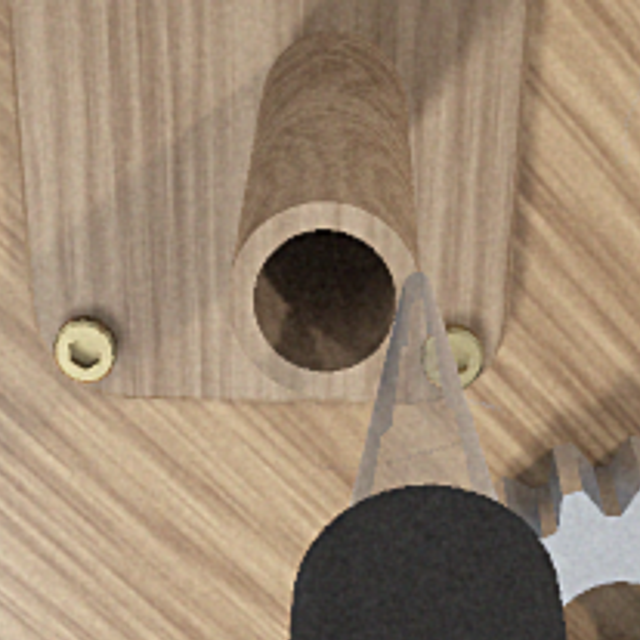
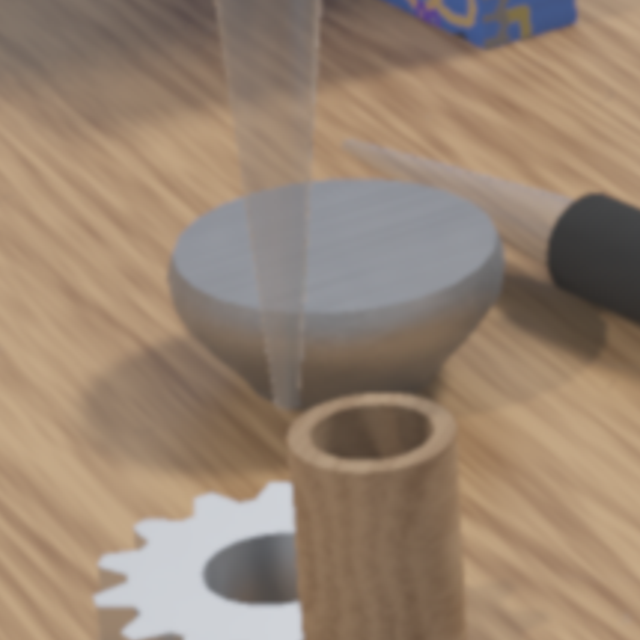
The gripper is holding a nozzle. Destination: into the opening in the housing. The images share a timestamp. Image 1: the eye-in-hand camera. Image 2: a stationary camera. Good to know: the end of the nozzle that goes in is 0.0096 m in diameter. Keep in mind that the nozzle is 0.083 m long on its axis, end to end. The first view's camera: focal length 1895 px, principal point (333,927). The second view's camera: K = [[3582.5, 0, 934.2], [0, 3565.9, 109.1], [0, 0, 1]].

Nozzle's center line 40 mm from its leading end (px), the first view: (424,555)
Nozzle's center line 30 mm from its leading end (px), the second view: (271,60)
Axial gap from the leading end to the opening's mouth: 3.0 mm
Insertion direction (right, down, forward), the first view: [0.01, -0.60, 0.80]
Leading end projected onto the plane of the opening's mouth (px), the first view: (416,271)
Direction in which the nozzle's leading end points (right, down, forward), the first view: [0.03, -0.62, 0.79]
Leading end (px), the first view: (417,285)
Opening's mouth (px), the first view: (324,302)
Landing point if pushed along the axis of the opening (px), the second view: (289,437)

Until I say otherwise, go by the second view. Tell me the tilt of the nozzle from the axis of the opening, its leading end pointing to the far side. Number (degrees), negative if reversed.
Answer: -1
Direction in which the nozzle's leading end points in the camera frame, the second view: [-0.03, 0.93, 0.37]
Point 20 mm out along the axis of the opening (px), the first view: (319,409)
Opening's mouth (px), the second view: (372,432)
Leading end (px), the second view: (287,404)
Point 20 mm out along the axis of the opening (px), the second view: (359,210)
